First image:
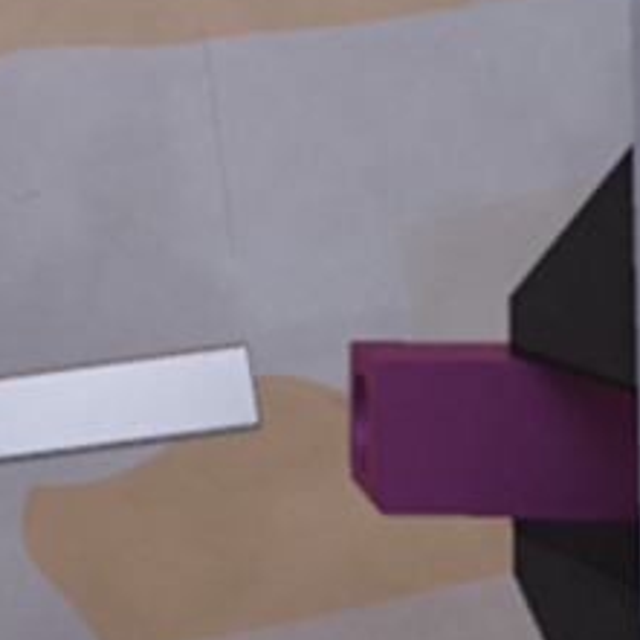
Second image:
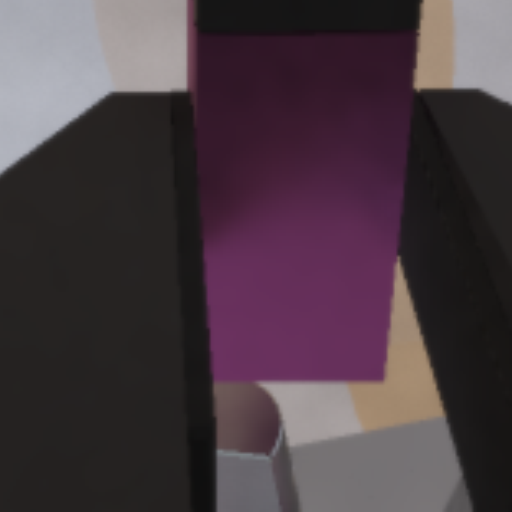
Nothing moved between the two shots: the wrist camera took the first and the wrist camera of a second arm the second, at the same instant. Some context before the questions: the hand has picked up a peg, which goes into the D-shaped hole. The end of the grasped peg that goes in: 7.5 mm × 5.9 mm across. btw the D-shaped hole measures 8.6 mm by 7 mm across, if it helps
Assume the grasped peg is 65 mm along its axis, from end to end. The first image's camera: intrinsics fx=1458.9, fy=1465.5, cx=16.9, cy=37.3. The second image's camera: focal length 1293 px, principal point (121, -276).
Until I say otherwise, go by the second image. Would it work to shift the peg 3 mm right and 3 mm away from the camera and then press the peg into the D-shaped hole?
No. Swing the peg's rear end 8.5 degrees left and 5.1 degrees towards the camera, pivoting on its tip. Turn it 12.3 degrees clockwise, as seen from its rear end. Then make that move, and slide it straight in.
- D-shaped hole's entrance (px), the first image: (361, 423)
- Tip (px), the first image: (253, 385)
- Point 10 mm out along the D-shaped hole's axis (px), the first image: (246, 421)
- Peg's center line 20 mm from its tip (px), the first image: (25, 416)
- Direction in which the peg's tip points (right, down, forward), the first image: [0.98, -0.16, -0.10]
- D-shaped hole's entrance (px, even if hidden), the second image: (279, 306)
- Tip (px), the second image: (231, 424)
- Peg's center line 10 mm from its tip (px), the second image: (249, 499)
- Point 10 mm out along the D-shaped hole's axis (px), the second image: (275, 399)
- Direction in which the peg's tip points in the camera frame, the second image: [-0.18, -0.85, -0.50]
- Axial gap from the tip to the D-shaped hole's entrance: 10 mm
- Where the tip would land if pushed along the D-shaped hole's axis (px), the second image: (233, 334)
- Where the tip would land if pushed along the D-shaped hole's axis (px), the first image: (366, 387)
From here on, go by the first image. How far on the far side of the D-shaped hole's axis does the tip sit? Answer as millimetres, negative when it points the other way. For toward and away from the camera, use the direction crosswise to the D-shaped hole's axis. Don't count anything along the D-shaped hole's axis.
-3
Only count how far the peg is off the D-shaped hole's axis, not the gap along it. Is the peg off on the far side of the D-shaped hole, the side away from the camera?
No
